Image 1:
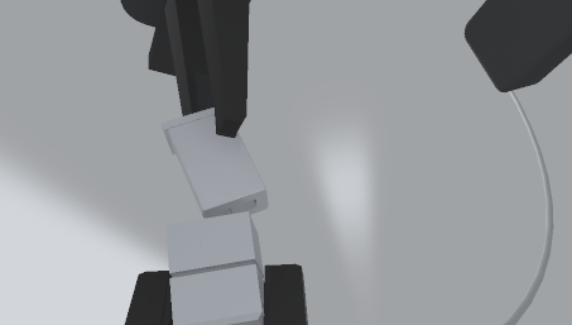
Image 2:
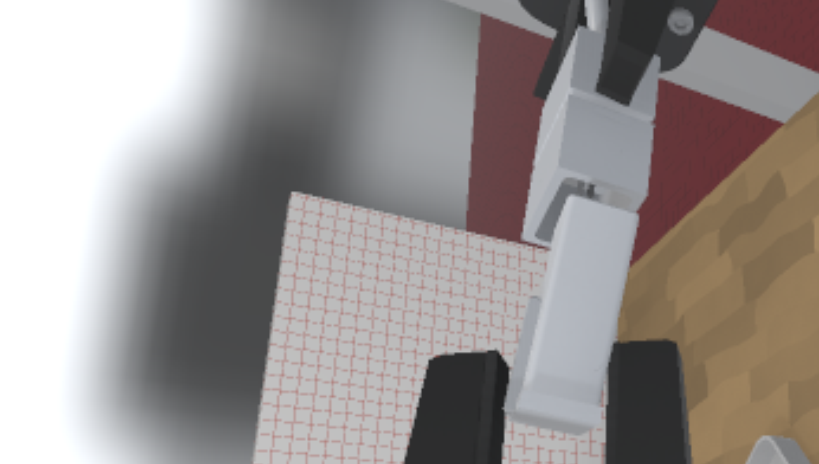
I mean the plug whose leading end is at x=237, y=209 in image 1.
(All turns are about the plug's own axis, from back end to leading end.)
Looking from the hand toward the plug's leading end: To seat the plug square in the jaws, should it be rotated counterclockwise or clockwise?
counterclockwise

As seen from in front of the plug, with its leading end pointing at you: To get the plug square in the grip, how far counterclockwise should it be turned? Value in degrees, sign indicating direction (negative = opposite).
-22

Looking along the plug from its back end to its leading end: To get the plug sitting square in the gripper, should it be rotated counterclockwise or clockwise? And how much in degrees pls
22 deg counterclockwise
